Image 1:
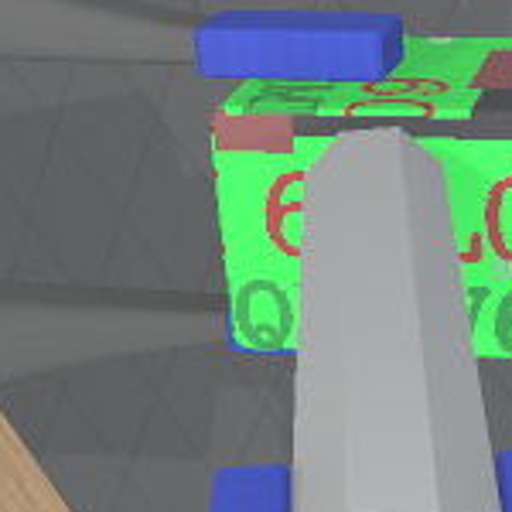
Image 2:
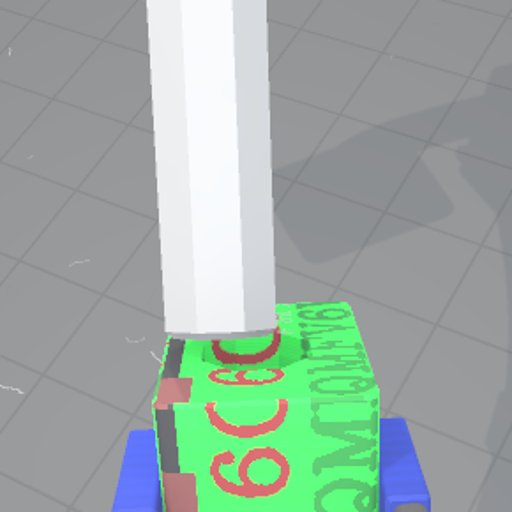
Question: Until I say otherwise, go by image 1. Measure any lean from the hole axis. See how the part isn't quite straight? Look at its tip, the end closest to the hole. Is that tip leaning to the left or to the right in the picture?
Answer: Left
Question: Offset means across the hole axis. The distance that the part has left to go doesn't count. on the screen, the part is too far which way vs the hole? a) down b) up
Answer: b
